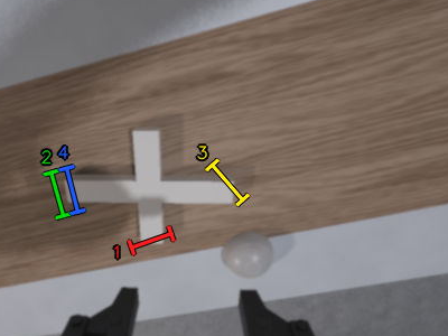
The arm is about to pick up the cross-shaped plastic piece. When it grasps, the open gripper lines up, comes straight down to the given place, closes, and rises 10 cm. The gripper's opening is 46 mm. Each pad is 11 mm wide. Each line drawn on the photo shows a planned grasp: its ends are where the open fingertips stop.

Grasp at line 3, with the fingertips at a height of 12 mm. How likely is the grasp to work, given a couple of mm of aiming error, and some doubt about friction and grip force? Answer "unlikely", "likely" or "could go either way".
unlikely
